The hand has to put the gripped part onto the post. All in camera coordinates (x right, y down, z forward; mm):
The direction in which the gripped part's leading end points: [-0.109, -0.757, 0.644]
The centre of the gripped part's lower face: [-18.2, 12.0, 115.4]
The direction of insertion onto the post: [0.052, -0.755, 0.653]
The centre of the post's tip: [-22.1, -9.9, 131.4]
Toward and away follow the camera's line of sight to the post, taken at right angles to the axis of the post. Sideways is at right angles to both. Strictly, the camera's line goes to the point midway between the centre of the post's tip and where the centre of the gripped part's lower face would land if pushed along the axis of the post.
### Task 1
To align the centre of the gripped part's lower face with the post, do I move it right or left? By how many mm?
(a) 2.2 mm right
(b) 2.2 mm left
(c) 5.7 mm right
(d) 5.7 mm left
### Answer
d
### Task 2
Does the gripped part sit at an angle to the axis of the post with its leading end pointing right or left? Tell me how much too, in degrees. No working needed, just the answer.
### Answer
9.1° left
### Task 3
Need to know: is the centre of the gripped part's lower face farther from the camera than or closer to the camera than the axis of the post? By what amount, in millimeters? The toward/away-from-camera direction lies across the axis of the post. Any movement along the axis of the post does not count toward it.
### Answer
0.8 mm farther
